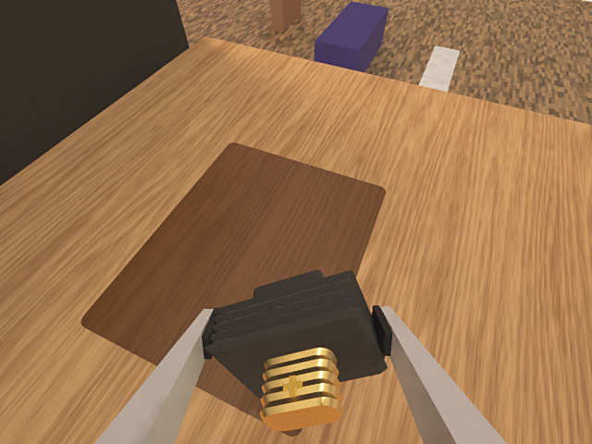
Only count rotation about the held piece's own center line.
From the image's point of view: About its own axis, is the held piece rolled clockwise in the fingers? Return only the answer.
No

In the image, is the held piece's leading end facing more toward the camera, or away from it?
Away

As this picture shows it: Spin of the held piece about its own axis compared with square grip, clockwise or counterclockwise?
Counterclockwise

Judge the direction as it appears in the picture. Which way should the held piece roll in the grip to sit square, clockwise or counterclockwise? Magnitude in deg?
Clockwise, 22°
